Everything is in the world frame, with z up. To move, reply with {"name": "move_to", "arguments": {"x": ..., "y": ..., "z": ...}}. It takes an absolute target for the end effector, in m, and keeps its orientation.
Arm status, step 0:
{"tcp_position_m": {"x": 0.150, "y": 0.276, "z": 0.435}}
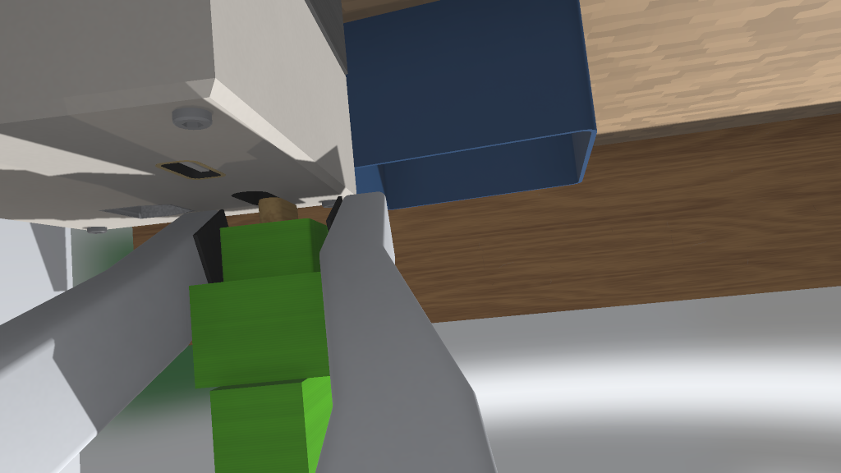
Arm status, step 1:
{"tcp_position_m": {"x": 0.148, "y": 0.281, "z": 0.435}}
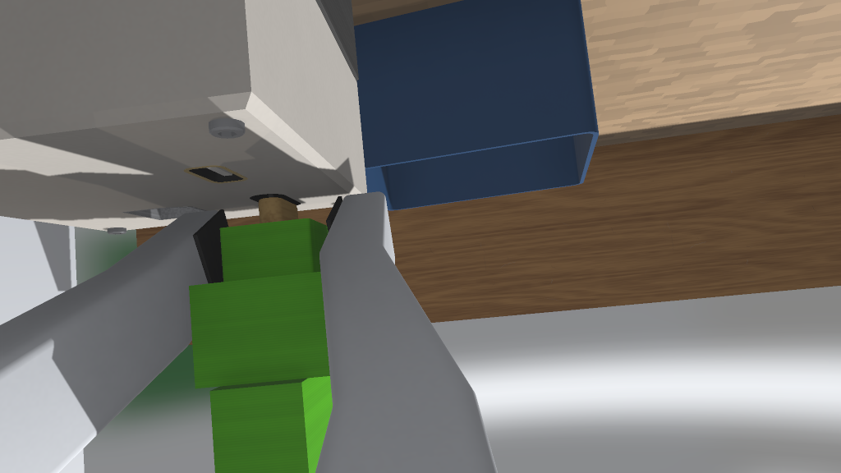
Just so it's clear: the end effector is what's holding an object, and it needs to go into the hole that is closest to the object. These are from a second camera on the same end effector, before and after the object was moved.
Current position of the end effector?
{"x": 0.148, "y": 0.281, "z": 0.435}
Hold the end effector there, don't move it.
{"name": "move_to", "arguments": {"x": 0.148, "y": 0.281, "z": 0.435}}
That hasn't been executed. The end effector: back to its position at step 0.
{"name": "move_to", "arguments": {"x": 0.150, "y": 0.276, "z": 0.435}}
